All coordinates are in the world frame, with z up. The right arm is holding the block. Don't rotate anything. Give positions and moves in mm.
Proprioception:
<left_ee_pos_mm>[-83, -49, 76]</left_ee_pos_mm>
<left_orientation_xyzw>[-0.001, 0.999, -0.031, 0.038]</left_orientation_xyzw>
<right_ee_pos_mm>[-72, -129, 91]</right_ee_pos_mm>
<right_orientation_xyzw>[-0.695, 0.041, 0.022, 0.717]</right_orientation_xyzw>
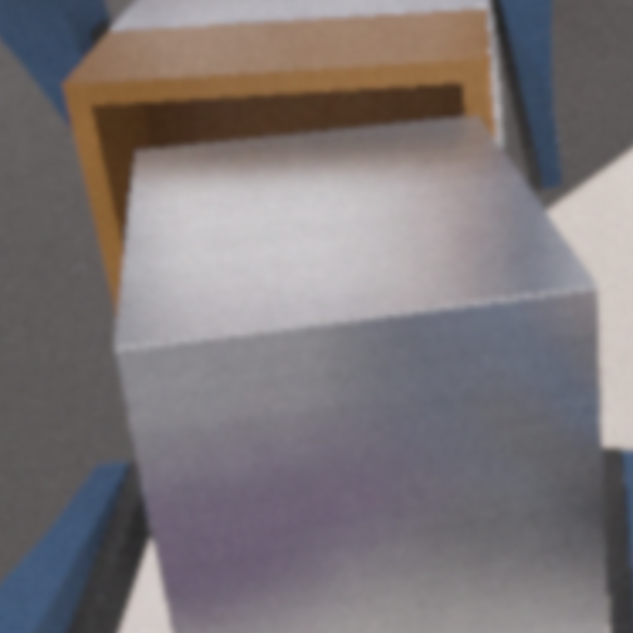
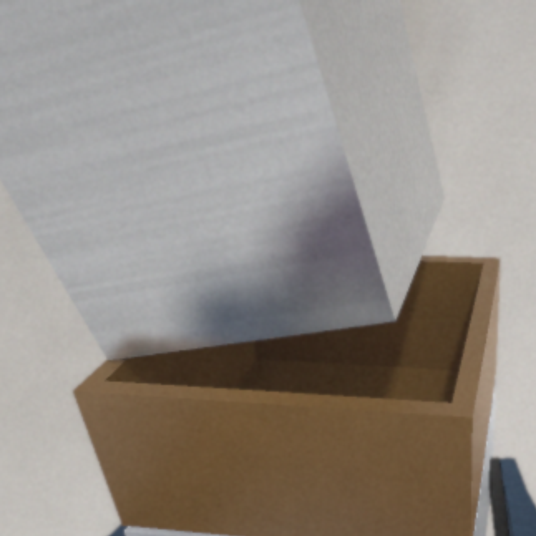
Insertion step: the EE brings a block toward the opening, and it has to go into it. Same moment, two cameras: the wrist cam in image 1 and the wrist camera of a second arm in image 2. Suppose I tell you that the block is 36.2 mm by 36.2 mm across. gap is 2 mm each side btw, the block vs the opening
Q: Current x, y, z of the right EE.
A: [-72, -129, 91]
